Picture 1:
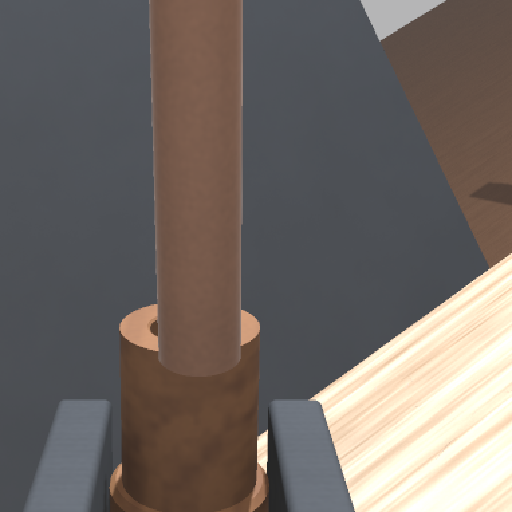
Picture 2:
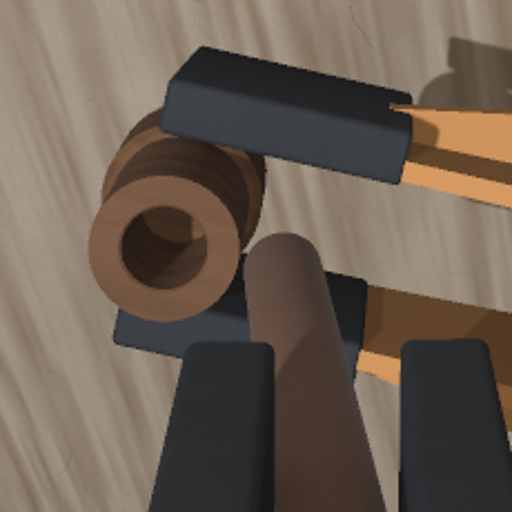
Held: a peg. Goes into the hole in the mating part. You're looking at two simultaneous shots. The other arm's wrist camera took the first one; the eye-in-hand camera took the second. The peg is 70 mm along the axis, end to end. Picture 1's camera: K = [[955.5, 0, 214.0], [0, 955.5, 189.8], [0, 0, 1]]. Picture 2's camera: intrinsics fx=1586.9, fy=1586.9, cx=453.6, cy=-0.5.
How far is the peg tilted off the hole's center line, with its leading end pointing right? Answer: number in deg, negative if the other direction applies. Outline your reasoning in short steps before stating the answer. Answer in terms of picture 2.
Leading end at (282, 269)
50 mm back along its center line: (324, 490)
If it were straight, that would be at (261, 469)
The difference has a component of 66.5 px right
At about 13.26 px/mm, that's 66.5 / 13.26 = 5.0 mm
Its back end leans asin(5.0 / 50) = 6° that way, so its leading end points left
So: -6
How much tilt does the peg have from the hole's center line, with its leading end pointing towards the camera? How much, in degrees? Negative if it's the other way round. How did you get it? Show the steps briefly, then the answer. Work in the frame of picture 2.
Leading end at (282, 269)
50 mm back along its center line: (324, 490)
If it were straight, that would be at (261, 469)
The difference has a component of 9.6 px away from the camera
At about 12.73 px/mm, that's 9.6 / 12.73 = 0.8 mm
Its back end leans asin(0.8 / 50) = 1° that way, so its leading end points towards the camera
So: +1
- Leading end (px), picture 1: (199, 355)
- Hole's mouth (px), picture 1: (189, 325)
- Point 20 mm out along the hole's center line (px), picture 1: (190, 154)
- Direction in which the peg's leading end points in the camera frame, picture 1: [0.00, 0.94, 0.34]
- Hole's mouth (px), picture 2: (164, 249)
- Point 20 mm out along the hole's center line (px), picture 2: (141, 310)
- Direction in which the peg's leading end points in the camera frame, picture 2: [-0.17, -0.17, 0.97]
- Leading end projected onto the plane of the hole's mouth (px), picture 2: (283, 264)
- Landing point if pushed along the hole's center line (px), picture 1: (199, 373)
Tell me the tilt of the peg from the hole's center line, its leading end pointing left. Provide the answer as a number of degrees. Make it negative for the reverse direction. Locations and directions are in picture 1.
-1
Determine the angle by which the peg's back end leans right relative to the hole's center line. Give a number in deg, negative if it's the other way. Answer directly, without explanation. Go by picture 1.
-1
